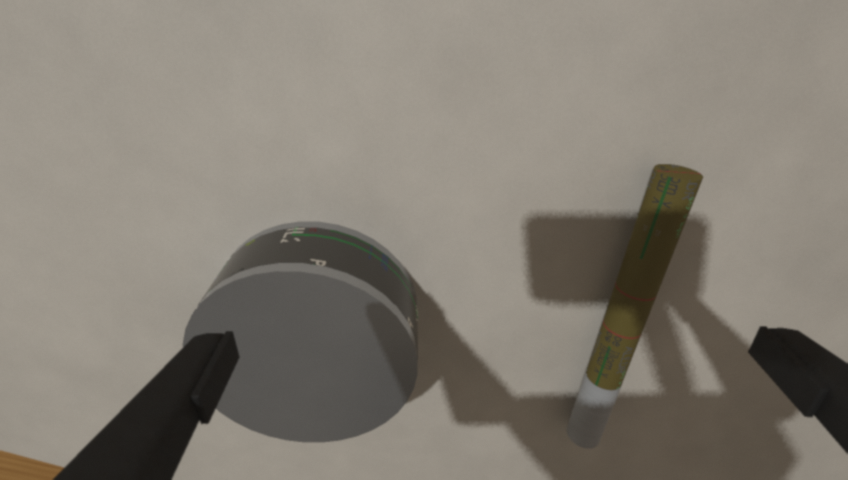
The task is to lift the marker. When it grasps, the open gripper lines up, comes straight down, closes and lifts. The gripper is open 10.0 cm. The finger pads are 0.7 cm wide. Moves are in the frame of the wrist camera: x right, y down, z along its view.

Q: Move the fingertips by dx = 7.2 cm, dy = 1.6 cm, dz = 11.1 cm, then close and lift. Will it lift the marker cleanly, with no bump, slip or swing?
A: Yes

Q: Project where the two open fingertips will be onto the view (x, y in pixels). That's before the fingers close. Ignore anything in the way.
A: (506, 322) and (735, 320)

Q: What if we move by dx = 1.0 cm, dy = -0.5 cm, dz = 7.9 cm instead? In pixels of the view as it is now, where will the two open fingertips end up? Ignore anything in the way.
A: (351, 282) and (625, 280)

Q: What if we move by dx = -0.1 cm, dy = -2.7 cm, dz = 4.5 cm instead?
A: (294, 216) and (638, 214)

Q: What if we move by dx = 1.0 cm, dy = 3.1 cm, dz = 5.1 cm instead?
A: (338, 406) and (666, 403)

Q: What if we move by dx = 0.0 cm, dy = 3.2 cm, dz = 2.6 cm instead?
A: (278, 447) and (679, 443)

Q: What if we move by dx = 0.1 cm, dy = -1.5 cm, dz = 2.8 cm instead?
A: (287, 260) and (680, 257)
